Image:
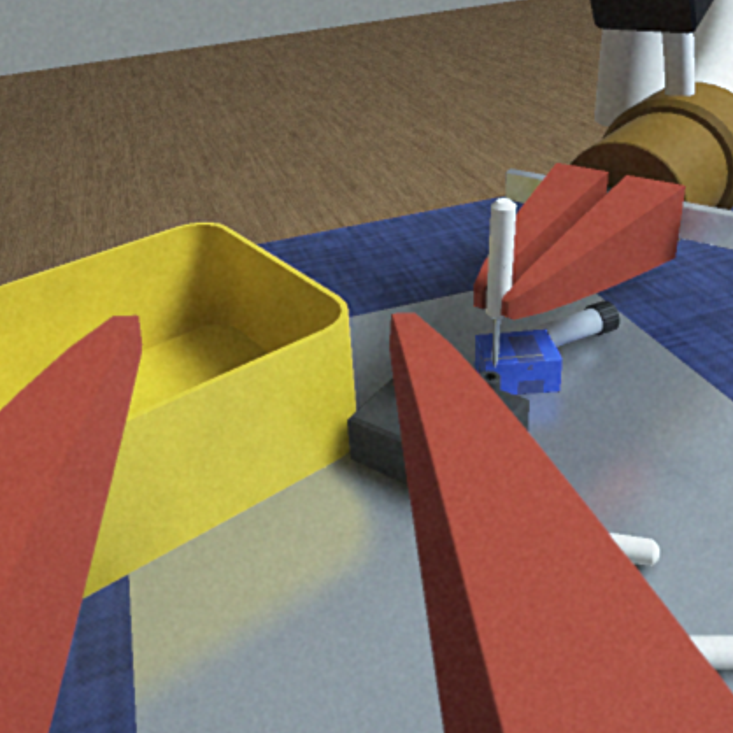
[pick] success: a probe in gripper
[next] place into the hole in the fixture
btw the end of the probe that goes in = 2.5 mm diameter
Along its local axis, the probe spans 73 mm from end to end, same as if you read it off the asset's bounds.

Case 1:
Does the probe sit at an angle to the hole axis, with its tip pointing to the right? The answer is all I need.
no
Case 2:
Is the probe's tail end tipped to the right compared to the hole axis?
yes
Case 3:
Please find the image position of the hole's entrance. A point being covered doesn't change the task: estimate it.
(489, 376)
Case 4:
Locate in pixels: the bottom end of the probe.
(494, 367)
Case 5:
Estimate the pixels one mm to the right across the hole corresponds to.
2.5
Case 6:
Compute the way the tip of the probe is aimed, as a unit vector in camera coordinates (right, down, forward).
[0.06, 0.89, 0.45]
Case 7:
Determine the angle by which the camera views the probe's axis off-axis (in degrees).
56
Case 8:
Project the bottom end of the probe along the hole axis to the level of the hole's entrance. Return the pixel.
(494, 371)
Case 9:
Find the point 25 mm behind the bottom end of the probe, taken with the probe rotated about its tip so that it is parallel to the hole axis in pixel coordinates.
(495, 315)
